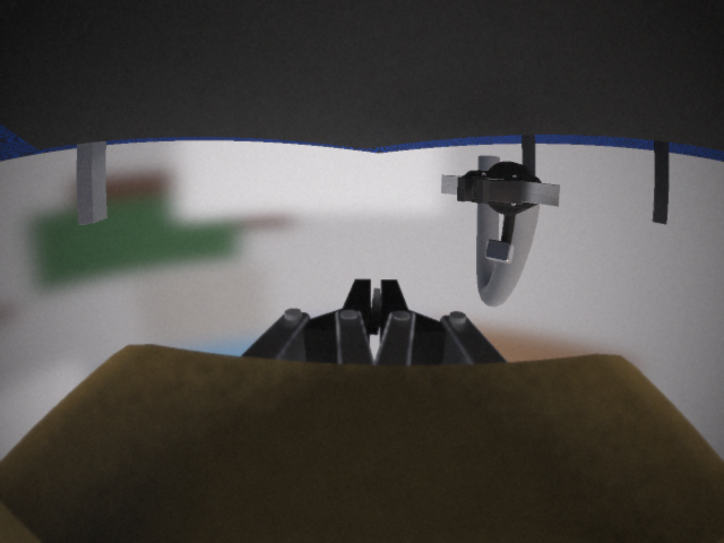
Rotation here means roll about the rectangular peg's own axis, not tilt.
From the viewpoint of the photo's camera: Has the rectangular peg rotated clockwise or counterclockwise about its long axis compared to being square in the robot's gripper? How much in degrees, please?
Clockwise, 7°
